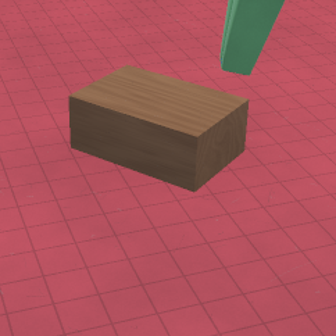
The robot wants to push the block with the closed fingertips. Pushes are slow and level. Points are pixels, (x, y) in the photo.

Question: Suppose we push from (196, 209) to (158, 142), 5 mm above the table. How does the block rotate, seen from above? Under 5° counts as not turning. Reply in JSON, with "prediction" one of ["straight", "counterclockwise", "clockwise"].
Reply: {"prediction": "counterclockwise"}
